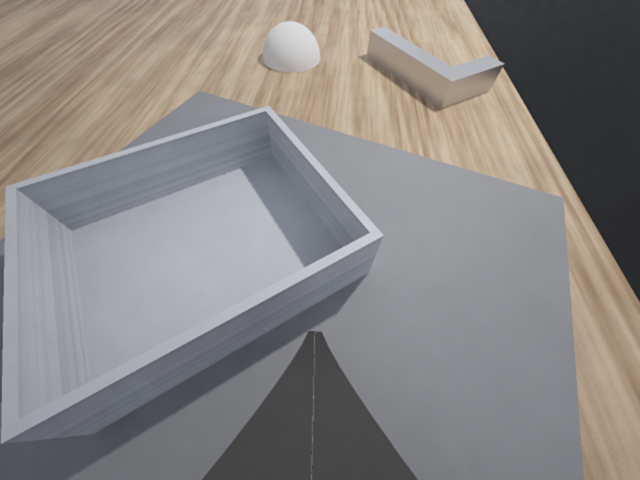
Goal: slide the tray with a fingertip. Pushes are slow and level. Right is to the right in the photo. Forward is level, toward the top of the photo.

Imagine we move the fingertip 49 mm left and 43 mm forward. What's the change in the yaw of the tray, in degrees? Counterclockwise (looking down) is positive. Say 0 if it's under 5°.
0

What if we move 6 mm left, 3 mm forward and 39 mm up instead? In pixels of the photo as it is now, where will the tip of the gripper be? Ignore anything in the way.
(295, 300)
